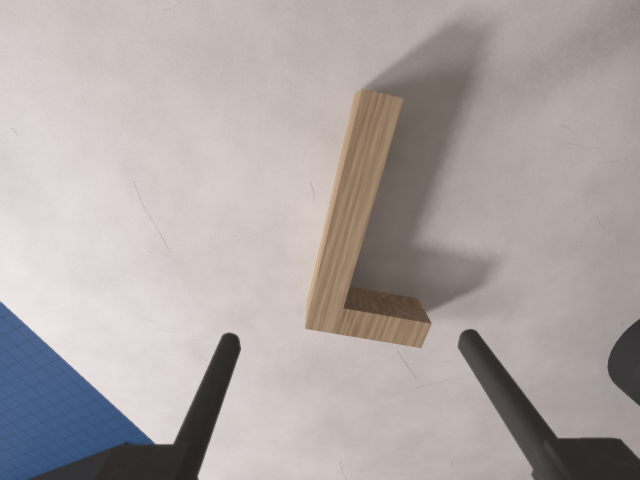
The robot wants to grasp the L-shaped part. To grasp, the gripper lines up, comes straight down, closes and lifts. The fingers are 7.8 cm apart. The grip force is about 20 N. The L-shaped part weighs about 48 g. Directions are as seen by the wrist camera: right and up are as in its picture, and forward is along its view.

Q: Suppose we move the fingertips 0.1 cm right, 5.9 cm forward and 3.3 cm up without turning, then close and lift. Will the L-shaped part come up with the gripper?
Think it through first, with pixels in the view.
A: Open fingertips: [272, 245] and [409, 243]
Their height above the table: 0.8 cm
Way in: clear.
The fingers overlap it by 1.7 cm from their tips.
Width at the pads: 1.8 cm
Once gripped, the pads press on it about 10° from head-on.
Weight: about 48 g
Center of mass: [355, 253], 1.0 cm horizontally from the middle of where it's gripped
The pads can hold that.
Answer: Yes.

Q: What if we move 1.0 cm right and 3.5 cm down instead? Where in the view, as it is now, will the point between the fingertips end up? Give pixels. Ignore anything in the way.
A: [376, 435]

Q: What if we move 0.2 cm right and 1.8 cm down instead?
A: [353, 388]

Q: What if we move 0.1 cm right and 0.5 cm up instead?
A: [352, 325]

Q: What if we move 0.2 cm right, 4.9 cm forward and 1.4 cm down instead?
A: [343, 333]

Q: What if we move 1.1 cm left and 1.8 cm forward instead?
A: [318, 324]

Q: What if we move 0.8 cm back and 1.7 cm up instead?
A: [352, 295]

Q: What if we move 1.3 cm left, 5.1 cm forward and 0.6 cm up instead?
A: [315, 294]

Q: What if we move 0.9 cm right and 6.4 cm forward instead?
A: [352, 301]
